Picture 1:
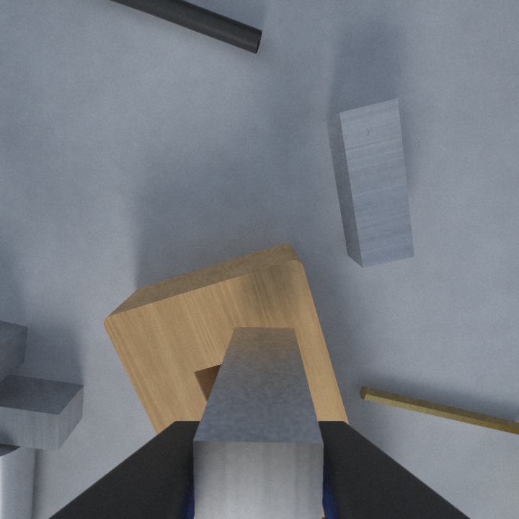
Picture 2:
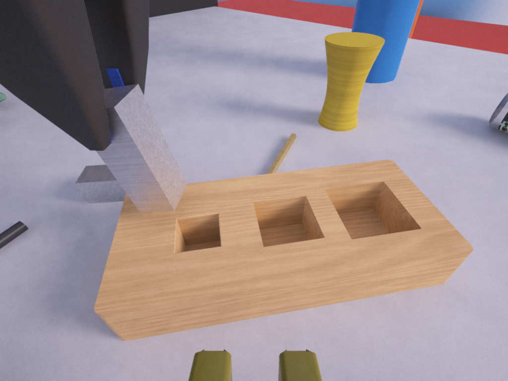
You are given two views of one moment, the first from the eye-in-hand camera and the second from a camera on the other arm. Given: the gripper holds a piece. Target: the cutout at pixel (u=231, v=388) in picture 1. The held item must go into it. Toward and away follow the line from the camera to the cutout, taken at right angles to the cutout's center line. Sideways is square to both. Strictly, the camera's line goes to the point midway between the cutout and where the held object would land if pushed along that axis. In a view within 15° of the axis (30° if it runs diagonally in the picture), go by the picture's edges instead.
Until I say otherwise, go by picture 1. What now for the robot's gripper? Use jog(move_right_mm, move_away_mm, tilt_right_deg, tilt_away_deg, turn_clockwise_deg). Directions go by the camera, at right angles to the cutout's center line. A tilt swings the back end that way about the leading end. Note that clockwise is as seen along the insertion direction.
jog(-10.4, 19.6, 3, 9, -18)
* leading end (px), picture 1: (264, 356)
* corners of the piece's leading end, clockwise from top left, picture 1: (235, 327), (294, 327), (293, 384), (235, 383)
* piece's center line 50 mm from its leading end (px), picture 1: (258, 489)
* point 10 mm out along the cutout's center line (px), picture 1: (229, 408)
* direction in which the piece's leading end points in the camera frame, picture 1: [0.03, -0.09, 1.00]
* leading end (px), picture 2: (164, 197)
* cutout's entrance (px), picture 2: (197, 231)
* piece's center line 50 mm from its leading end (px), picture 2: (108, 103)
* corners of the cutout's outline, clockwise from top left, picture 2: (176, 218), (217, 213), (220, 245), (174, 252)
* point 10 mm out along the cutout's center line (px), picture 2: (194, 217)
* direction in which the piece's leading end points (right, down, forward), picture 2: [0.19, 0.71, 0.67]
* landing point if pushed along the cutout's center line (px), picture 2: (168, 210)
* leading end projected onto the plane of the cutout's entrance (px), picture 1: (263, 340)

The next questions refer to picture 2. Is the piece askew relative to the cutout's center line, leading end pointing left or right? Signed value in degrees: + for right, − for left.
9
